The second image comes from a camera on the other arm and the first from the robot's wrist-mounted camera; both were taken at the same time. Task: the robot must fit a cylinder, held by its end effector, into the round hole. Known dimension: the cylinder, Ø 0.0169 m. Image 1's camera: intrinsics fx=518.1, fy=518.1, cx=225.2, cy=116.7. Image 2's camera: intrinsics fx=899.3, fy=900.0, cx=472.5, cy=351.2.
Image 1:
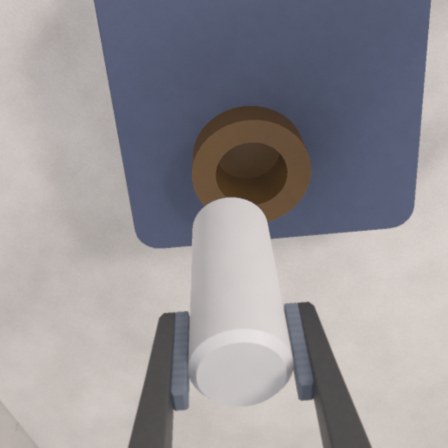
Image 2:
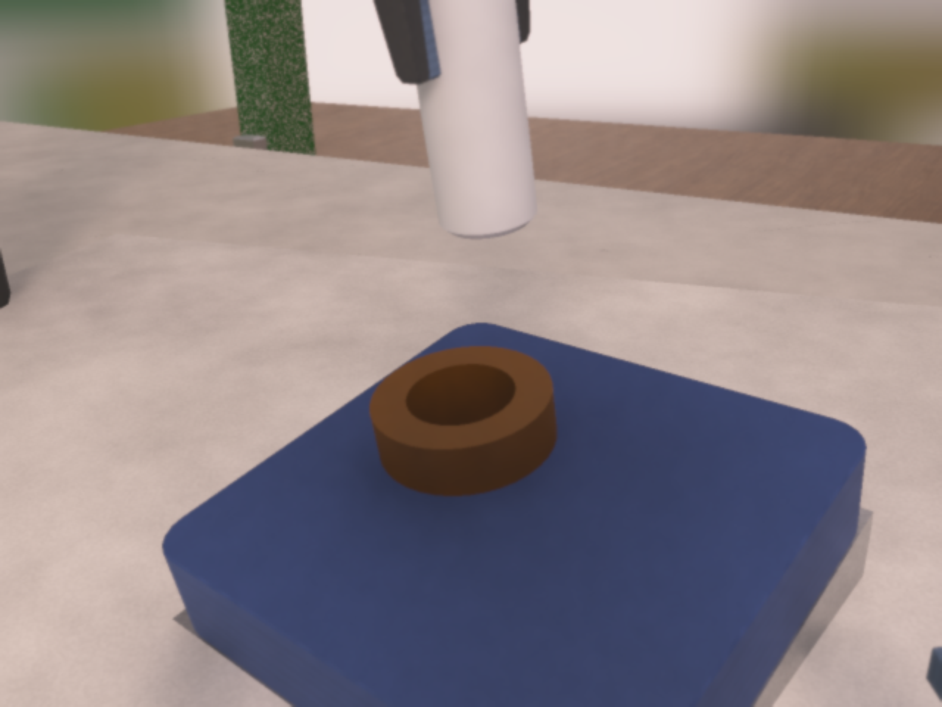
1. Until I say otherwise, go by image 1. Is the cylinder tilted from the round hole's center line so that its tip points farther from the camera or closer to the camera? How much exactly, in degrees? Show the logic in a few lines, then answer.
Tip at [230, 226]
30 mm back along its center line: [238, 329]
If it were straight, that would be at [238, 328]
The difference has a component of 1.0 px farther from the camera
At about 4.34 px/mm, that's 1.0 / 4.34 = 0.2 mm
Its tail end leans asin(0.2 / 30) = 0° that way
Answer: 0°
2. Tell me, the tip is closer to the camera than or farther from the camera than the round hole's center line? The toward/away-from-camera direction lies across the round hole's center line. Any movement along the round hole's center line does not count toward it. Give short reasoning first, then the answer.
Image 1: tip at [230, 226], round hole at [251, 174]
Image 2: tip at [488, 221], round hole at [460, 393]
Let g be the gap along the axis, d the offset away from image 1's camera, and s the offset to the right in image 1
s ≈ -7.1 mm
In image 1 it looks 10.6 mm out along the axis: 0.5 g + 0.86 d + 0.04 s = 10.6
In image 2 it looks 28.0 mm out along the axis: 0.84 g + 0.37 d - 0.39 s = 28.0
Solving: g = 32.9 mm, d = -6.5 mm
Answer: closer
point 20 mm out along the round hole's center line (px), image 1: [258, 214]
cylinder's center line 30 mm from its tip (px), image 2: [464, 40]
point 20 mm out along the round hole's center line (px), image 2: [445, 298]
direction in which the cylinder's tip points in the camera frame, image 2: [0.13, 0.86, 0.50]
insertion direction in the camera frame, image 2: [0.13, 0.86, 0.50]
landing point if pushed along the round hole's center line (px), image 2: [509, 382]
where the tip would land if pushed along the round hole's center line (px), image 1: [224, 158]
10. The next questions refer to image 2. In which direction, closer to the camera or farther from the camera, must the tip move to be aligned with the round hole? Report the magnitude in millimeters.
closer, 1.2 mm
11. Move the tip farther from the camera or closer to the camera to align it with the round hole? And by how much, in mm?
closer, 1.2 mm
